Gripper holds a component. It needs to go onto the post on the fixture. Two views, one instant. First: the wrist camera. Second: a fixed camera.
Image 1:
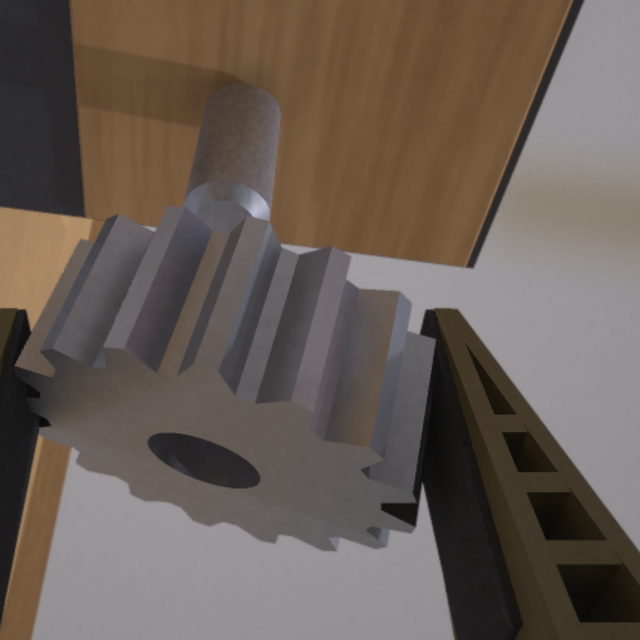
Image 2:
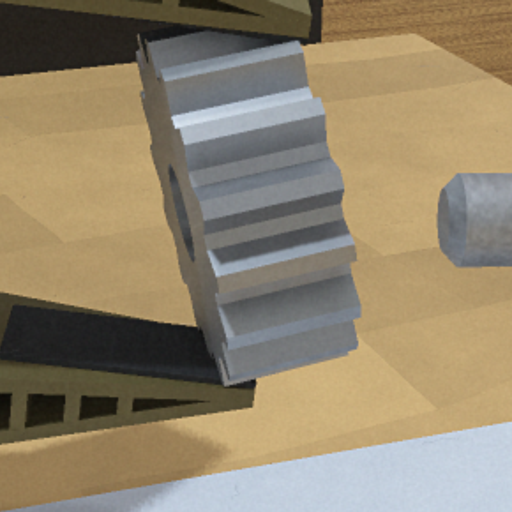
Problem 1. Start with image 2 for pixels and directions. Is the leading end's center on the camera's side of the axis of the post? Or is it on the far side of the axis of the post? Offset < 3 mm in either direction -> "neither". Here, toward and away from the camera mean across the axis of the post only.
neither
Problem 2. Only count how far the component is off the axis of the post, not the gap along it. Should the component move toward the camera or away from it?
away
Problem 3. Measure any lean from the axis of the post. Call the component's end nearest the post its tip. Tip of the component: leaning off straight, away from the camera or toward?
Away
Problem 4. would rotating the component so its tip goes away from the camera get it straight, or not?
no
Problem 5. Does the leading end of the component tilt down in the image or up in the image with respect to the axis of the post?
Up
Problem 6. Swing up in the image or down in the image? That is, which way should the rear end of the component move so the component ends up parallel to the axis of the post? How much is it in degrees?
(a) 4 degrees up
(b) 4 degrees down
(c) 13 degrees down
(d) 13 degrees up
d
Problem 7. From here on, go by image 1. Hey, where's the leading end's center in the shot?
(246, 328)
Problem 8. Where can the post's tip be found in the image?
(224, 223)
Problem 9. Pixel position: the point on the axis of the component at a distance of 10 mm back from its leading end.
(222, 401)
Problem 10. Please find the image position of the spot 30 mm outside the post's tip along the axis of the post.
(195, 406)
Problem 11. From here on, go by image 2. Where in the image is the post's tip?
(443, 220)
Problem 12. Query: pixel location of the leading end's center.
(307, 184)
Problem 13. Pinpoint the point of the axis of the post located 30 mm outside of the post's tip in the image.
(224, 221)
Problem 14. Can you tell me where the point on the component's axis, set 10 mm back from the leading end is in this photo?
(235, 200)
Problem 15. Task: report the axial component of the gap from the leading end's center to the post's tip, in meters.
0.019
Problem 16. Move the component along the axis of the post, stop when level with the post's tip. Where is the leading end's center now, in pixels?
(444, 184)
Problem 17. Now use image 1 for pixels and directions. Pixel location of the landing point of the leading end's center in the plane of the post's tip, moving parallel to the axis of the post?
(258, 222)
